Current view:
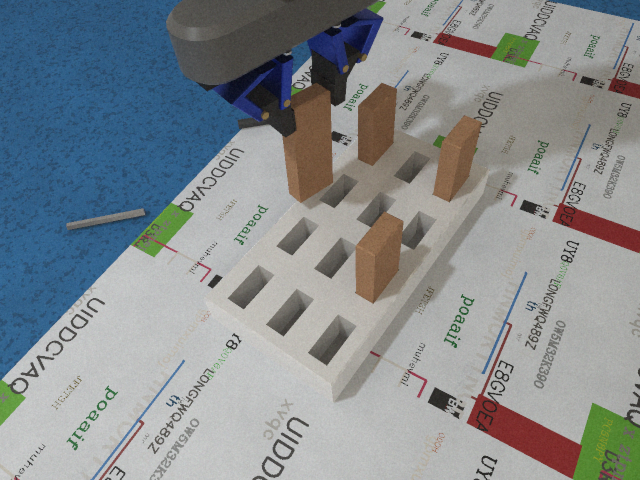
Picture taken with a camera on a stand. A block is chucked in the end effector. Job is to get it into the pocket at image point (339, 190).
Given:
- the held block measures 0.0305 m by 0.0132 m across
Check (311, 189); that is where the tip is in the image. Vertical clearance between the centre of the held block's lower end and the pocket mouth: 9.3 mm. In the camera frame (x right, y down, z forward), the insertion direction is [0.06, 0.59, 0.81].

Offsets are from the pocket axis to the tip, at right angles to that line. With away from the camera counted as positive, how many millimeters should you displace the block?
4.6 mm

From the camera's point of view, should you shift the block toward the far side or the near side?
The far side

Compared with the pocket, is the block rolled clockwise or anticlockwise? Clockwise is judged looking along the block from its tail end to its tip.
clockwise

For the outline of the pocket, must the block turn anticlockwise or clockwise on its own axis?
anticlockwise

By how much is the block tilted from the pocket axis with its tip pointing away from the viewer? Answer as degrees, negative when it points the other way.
-4

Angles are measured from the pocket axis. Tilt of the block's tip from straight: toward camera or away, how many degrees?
Toward, 4°

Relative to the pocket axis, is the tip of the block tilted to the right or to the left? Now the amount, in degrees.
left, 1 degree
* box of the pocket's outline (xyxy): [318, 173, 358, 208]
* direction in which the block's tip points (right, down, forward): [0.04, 0.64, 0.76]
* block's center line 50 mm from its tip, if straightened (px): (305, 137)
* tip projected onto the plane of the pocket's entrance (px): (312, 197)
